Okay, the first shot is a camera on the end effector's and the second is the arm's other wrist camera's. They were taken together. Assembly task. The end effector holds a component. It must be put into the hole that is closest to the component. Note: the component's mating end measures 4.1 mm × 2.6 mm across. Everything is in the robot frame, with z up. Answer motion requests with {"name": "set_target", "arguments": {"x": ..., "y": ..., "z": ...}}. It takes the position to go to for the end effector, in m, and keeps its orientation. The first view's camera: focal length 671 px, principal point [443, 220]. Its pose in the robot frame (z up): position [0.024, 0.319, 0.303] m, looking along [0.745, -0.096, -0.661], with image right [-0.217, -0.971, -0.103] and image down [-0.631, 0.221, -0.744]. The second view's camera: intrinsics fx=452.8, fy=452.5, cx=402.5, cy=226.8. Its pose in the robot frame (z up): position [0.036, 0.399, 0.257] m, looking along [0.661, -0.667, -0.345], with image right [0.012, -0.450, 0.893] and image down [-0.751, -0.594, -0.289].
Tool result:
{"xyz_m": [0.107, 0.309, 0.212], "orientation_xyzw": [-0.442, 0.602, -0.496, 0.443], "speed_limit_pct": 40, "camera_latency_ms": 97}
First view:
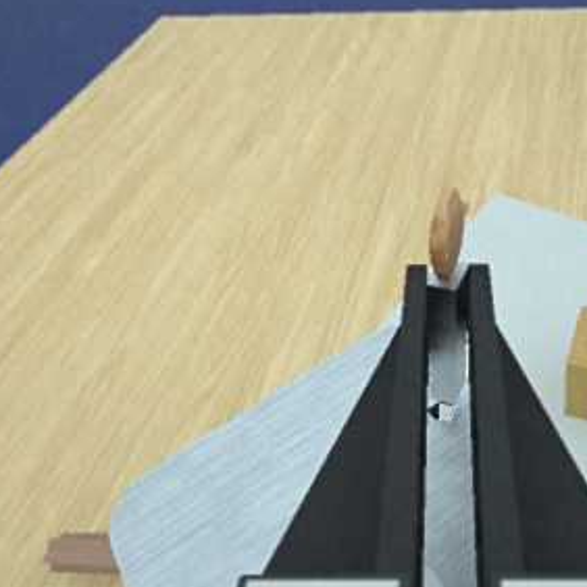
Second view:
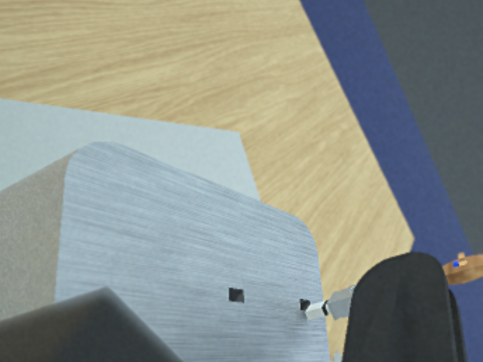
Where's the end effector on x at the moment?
0.107 m
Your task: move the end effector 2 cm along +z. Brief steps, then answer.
Now at [0.107, 0.309, 0.212]
Move by [0.000, 0.000, 0.020]
x: 0.107 + 0.000 = 0.107
y: 0.309 + 0.000 = 0.309
z: 0.212 + 0.020 = 0.232
=> {"name": "set_target", "arguments": {"x": 0.107, "y": 0.309, "z": 0.232}}
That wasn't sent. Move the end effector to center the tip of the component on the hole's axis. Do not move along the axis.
{"name": "set_target", "arguments": {"x": 0.109, "y": 0.310, "z": 0.212}}
